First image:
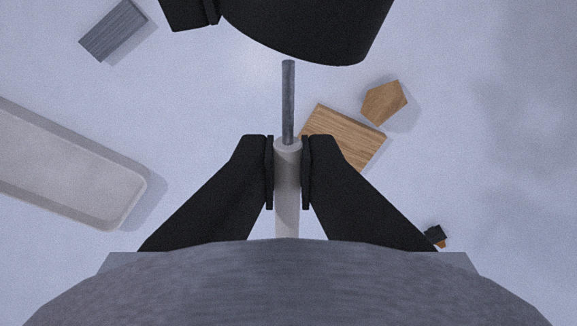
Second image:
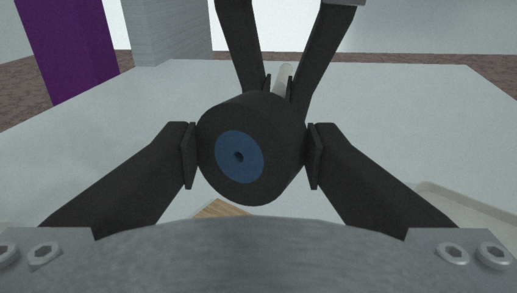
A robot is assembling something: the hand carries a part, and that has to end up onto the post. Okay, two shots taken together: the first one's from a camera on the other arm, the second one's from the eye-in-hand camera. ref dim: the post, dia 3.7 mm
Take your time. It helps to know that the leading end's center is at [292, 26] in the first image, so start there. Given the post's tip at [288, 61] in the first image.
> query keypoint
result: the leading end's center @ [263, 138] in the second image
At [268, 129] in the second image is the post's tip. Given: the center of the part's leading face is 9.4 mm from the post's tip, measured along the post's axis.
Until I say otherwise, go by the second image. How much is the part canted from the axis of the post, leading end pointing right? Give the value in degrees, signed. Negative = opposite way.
19
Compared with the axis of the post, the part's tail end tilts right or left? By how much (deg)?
left, 19°
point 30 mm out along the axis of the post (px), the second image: [259, 162]
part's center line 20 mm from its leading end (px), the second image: [240, 156]
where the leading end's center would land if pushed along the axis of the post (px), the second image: [266, 129]
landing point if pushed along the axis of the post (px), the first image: [292, 61]
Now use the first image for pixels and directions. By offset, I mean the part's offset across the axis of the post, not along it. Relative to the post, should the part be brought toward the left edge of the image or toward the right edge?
It should be brought toward the left edge.
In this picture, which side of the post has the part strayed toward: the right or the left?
It has strayed toward the right.
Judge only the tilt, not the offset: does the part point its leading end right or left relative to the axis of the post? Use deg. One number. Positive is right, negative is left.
-18
